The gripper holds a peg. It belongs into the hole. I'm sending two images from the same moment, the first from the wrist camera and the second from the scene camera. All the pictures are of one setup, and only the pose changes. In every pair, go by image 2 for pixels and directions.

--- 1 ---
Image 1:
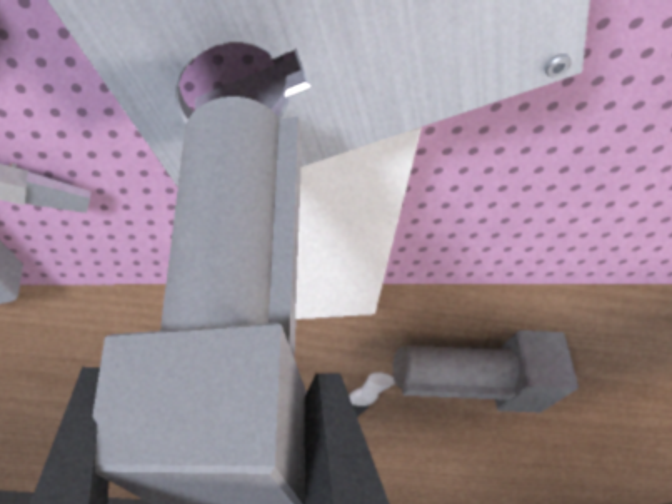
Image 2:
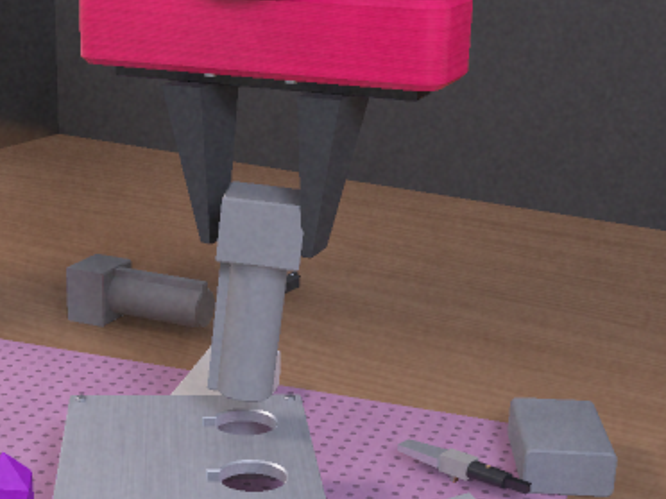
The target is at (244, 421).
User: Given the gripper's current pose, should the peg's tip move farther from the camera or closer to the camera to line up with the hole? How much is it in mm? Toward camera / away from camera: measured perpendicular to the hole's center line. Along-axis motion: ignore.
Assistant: Farther, 0.5 mm
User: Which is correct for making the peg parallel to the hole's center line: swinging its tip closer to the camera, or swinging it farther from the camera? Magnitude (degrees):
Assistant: Farther, 2°
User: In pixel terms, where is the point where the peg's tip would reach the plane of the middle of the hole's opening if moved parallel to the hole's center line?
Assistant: (243, 422)

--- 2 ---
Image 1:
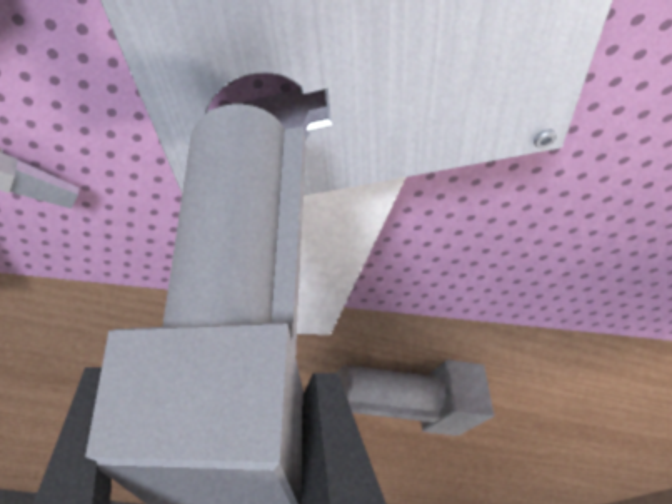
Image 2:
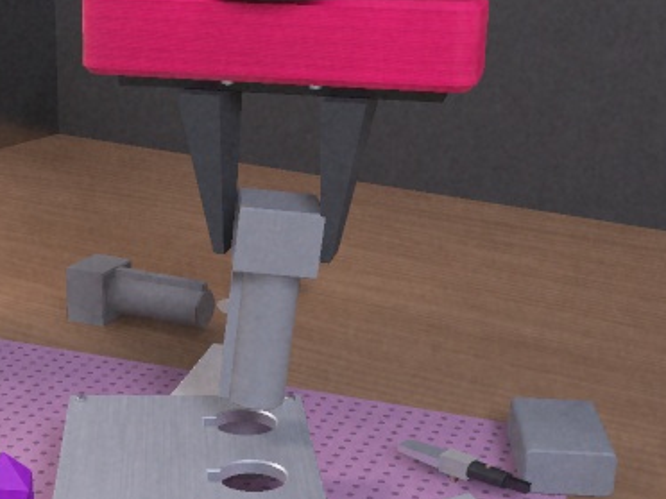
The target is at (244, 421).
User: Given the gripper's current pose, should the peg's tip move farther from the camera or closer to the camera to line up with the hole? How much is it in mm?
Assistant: Farther, 6.3 mm
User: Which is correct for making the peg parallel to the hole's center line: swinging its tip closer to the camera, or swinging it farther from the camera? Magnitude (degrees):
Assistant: 0°
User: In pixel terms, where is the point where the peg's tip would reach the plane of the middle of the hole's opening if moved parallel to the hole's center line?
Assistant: (254, 427)

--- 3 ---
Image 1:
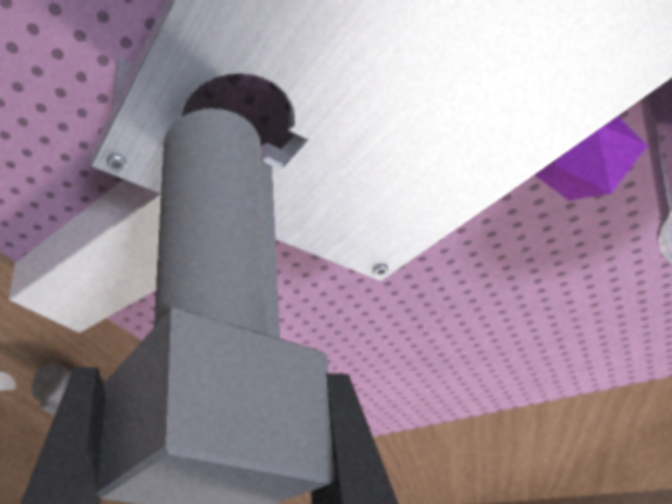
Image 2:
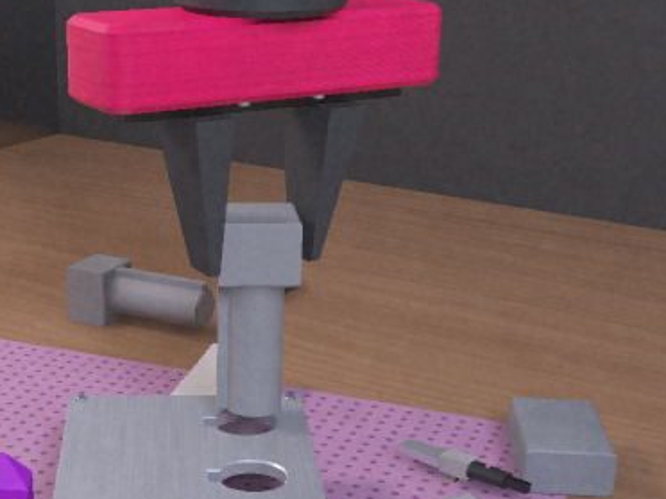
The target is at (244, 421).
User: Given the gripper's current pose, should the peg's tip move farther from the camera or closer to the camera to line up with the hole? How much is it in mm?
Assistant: Closer, 5.4 mm
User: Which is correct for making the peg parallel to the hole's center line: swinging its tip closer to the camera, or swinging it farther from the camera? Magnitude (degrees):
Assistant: 0°
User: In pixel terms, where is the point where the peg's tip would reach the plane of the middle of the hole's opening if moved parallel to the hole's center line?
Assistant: (253, 416)

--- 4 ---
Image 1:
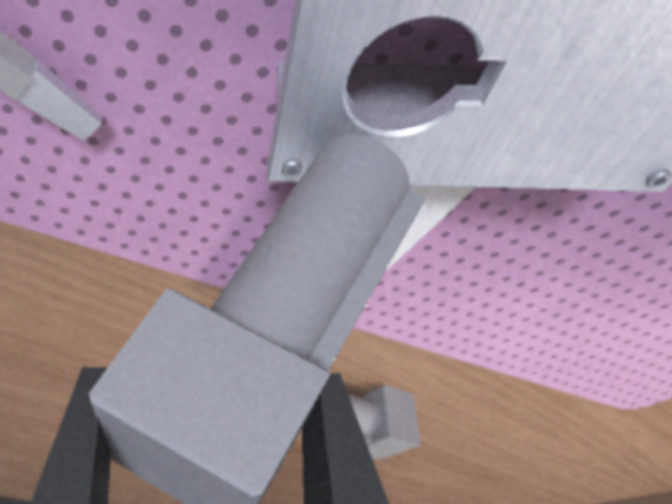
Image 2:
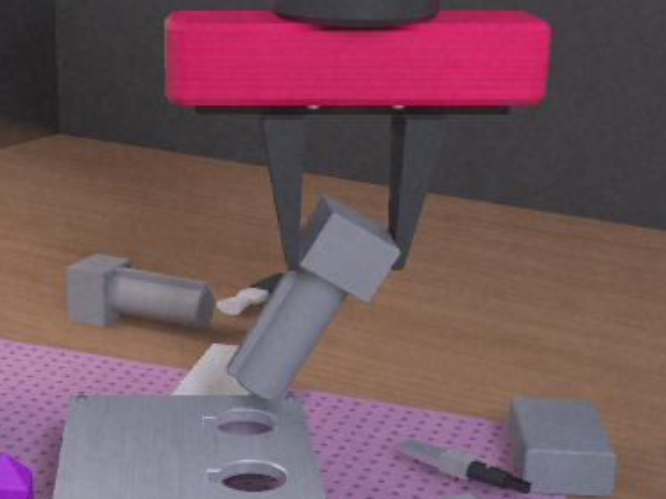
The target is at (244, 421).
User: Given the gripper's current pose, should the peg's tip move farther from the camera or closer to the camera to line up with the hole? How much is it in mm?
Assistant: Closer, 19.7 mm
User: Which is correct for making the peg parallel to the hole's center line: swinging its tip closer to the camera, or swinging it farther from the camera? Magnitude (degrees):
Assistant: Farther, 3°
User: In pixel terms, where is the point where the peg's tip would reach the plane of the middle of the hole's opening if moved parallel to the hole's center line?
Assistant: (255, 403)

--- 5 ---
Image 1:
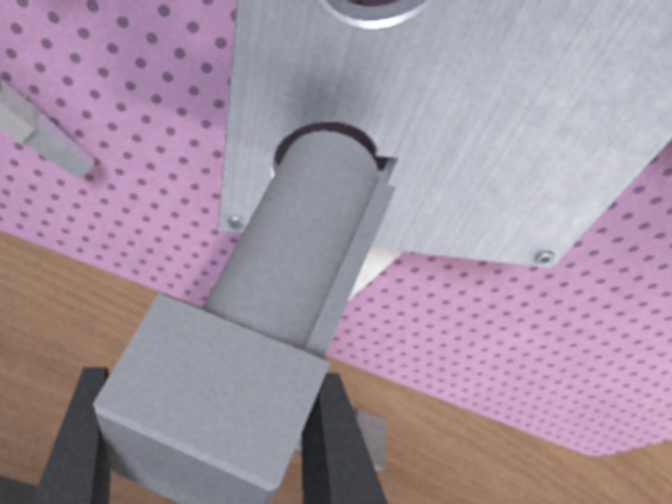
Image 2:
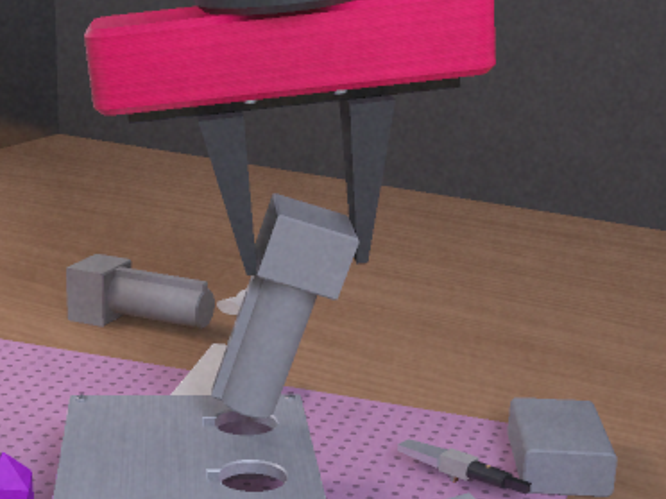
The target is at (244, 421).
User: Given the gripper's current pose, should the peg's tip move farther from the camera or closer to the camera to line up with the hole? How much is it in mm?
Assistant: Farther, 9.6 mm
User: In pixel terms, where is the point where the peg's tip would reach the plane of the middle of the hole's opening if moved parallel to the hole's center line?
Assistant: (245, 430)

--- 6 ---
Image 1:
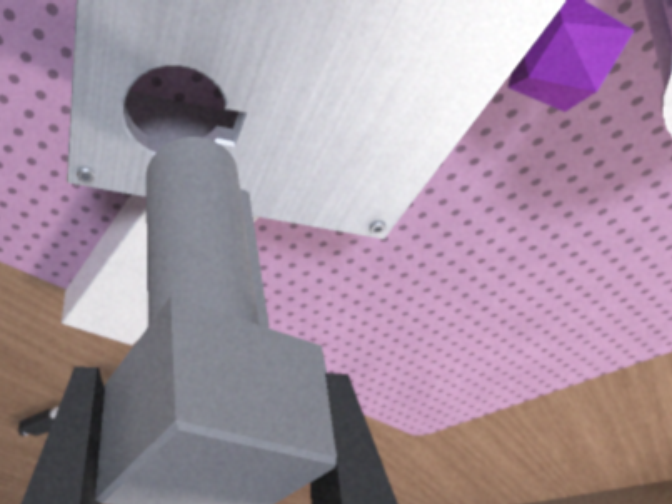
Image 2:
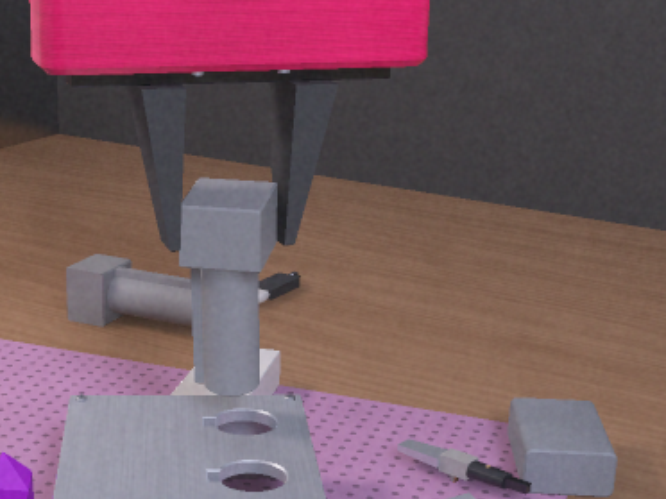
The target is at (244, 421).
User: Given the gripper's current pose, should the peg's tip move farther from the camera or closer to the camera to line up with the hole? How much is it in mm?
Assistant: Closer, 3.8 mm
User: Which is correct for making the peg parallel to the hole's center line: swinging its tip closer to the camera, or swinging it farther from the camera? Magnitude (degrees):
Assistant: Closer, 6°
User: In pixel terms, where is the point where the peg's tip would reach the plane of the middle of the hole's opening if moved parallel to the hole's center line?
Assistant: (231, 417)
